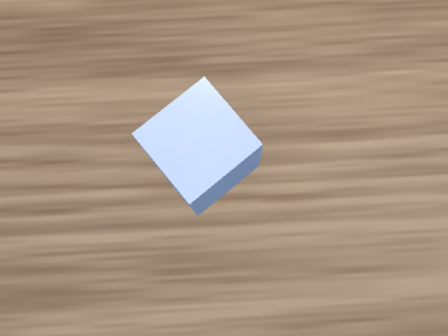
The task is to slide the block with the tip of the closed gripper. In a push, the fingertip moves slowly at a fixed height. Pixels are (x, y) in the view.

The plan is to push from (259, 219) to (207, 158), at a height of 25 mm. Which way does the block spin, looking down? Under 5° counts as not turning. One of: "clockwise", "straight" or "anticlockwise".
straight
